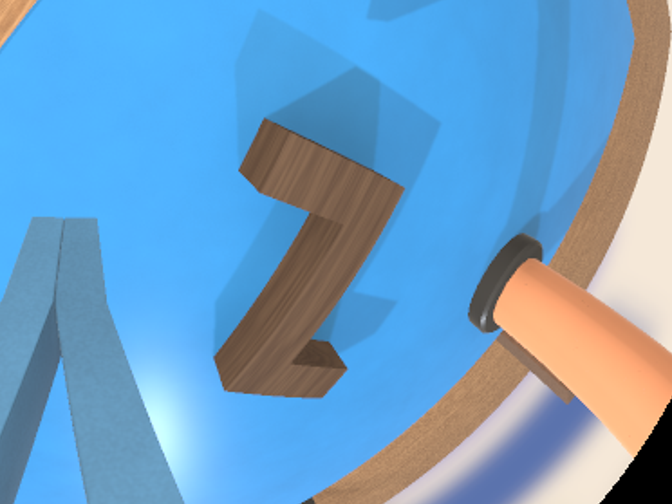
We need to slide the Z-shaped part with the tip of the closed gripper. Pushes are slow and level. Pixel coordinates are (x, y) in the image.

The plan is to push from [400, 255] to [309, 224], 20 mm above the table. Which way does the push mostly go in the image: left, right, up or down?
left

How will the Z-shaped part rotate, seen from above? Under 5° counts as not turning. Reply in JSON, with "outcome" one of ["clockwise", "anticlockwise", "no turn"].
{"outcome": "anticlockwise"}
